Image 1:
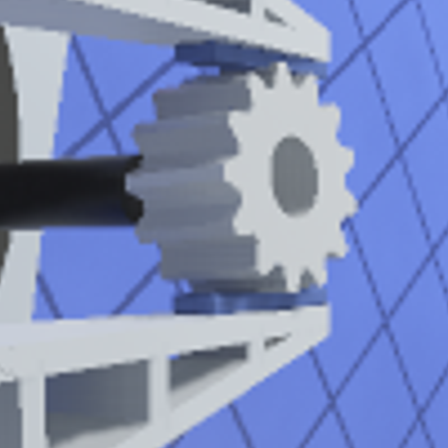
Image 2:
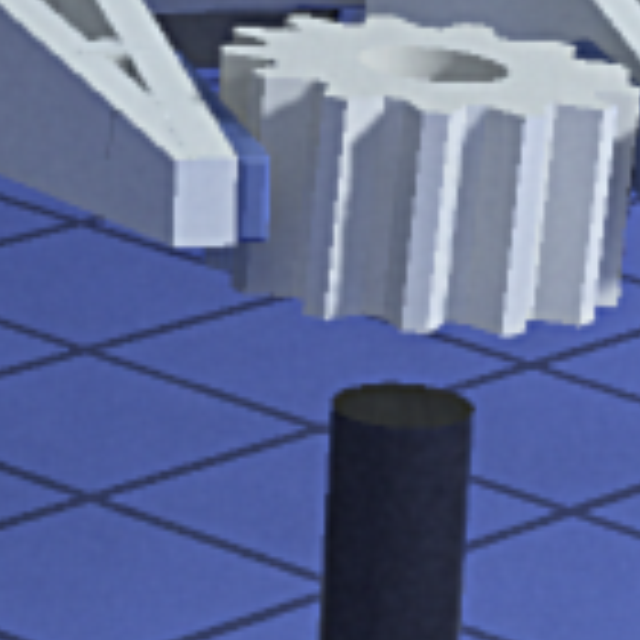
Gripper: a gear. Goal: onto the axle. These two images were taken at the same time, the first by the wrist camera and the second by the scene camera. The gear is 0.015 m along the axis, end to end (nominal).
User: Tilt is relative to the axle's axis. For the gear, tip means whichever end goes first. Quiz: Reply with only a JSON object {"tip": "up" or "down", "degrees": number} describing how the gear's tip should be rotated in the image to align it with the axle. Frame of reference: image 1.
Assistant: {"tip": "up", "degrees": 3.0}

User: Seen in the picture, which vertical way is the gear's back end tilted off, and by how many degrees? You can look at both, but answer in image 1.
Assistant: Up, 3.0°
